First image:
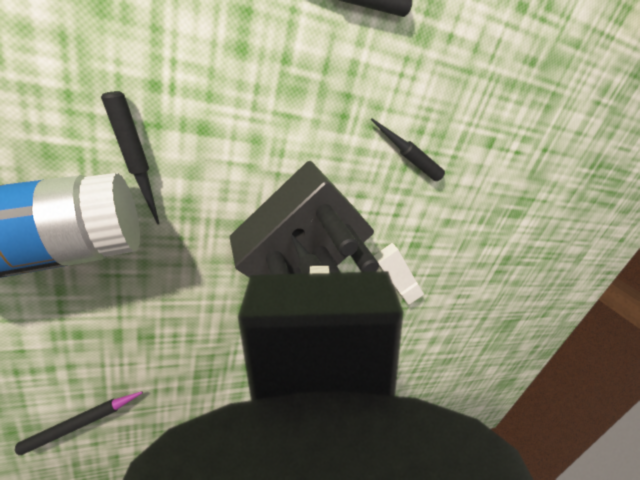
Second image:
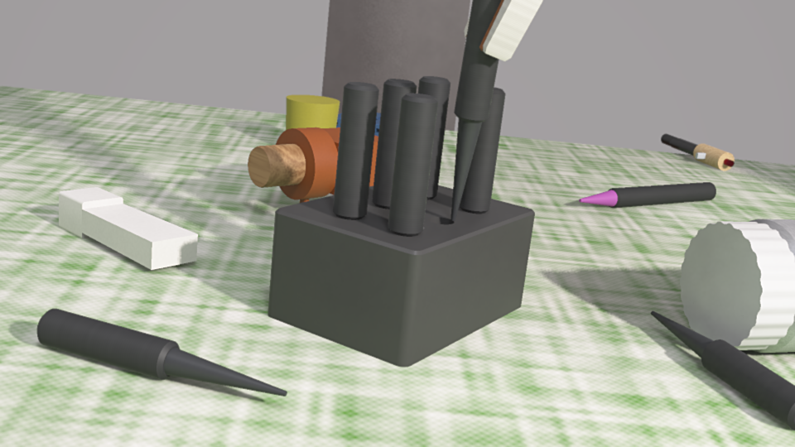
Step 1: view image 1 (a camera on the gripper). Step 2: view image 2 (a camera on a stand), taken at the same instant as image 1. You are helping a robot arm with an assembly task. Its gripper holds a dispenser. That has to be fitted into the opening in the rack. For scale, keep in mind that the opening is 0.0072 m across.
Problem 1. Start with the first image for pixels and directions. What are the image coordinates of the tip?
[292, 236]

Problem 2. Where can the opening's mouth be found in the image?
[298, 234]

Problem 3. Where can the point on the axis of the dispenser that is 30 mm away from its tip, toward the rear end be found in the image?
[308, 263]

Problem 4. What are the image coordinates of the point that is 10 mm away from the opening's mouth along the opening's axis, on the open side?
[303, 244]

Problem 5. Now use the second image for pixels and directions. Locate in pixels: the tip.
[452, 220]

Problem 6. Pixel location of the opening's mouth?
[441, 220]

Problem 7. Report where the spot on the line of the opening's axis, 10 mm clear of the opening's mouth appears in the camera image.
[445, 185]

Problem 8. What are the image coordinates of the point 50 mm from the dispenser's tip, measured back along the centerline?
[484, 39]

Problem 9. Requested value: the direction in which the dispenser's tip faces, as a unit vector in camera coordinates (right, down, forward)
[-0.13, 0.91, 0.39]

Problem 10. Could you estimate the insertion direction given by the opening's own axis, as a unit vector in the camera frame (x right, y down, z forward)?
[-0.11, 0.96, 0.27]

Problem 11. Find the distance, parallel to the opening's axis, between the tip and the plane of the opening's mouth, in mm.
0.2 mm

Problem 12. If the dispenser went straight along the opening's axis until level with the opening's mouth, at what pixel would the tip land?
[452, 220]

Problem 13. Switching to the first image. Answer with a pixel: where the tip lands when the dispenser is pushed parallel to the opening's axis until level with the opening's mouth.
[292, 235]

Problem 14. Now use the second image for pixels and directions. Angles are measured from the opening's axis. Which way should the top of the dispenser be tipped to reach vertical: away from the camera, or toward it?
away

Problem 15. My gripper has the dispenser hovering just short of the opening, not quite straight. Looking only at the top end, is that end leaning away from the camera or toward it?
Toward the camera.

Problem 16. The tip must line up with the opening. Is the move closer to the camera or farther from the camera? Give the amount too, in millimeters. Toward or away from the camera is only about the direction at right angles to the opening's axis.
closer, 1.4 mm

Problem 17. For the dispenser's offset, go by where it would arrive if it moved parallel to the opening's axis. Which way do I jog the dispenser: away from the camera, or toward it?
toward

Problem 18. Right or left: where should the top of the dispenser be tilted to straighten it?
left

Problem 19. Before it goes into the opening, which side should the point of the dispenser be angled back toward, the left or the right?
It should be angled back toward the right.

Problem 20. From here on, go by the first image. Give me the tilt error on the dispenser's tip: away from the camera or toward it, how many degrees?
Away from the camera, 7.1°

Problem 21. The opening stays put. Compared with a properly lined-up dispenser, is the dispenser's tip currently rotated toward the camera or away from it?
The tip is rotated 7.1° away from the camera.
